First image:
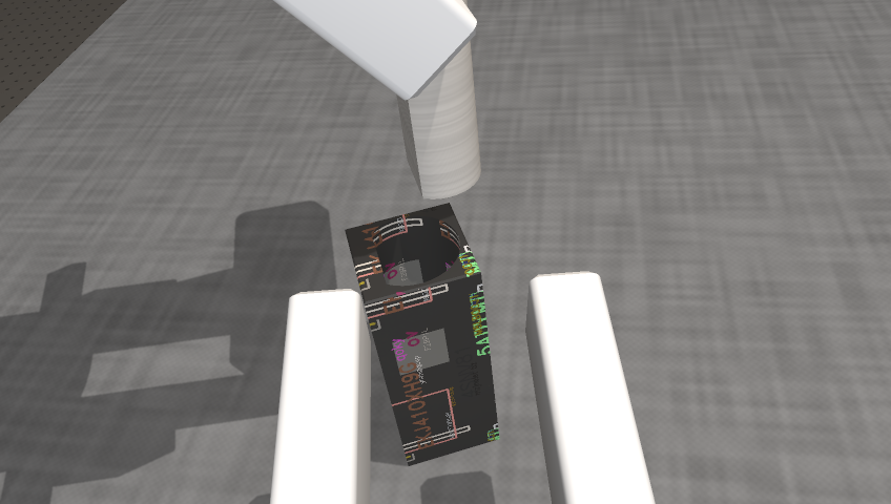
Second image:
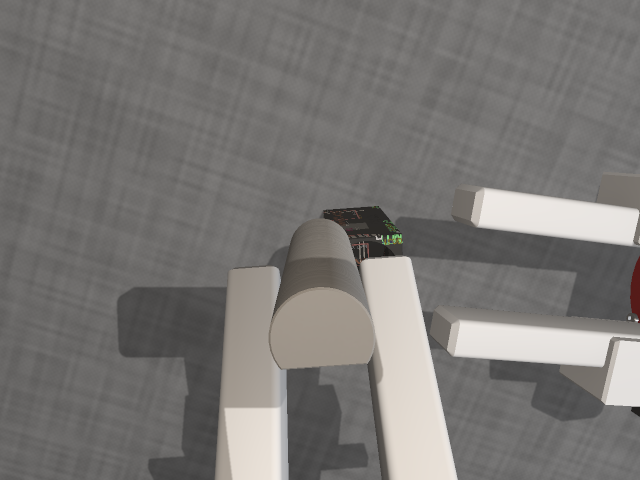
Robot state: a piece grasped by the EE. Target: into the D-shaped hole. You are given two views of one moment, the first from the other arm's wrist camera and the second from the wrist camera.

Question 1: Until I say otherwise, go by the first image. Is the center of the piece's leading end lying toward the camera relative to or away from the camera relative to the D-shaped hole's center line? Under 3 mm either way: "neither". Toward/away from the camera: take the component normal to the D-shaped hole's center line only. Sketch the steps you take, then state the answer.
The first image: tip at [438, 174], D-shaped hole at [409, 249]
The second image: tip at [320, 247], D-shaped hole at [367, 272]
Let g be the gap along the axis, d the offset away from the first image's camera, and s the offset to the right in the first image
s ≈ 9.1 mm
In the first image it looks 15.4 mm out along the axis: 0.75 g + 0.67 d - 0.03 s = 15.4
In the second image it looks -11.2 mm across the axis (right is positive): -0.91 d + 0.42 s = -11.2
Solving: g = 6.2 mm, d = 16.5 mm
Final answer: Away
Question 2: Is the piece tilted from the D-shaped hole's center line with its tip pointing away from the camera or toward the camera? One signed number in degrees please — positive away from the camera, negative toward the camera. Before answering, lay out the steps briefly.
Tip at [438, 174]
20 mm back along its center line: [428, 96]
If it were straight, that would be at [427, 97]
The difference has a component of 0.9 px away from the camera
At about 2.48 px/mm, that's 0.9 / 2.48 = 0.4 mm
Its rear end leans asin(0.4 / 20) = 1° that way, so its tip points toward the camera
Final answer: -1
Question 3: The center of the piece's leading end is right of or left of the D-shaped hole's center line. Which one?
Right
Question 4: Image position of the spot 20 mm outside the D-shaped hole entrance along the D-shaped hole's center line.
[394, 175]
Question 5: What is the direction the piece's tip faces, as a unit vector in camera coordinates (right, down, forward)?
[0.10, 0.74, 0.66]
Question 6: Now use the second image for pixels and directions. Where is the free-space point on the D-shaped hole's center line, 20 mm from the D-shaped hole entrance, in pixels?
[374, 291]
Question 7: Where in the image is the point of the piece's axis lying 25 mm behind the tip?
[320, 267]
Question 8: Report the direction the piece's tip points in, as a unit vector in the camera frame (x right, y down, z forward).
[0.00, -0.20, 0.98]
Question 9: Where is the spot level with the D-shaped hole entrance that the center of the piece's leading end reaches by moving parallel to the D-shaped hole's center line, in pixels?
[319, 243]
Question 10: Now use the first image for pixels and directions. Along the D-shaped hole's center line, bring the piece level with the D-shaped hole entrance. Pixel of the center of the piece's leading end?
[441, 195]
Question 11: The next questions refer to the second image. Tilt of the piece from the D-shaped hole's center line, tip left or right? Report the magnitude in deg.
1 deg right
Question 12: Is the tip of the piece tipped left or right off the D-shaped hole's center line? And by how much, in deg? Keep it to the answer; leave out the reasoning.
1 deg right
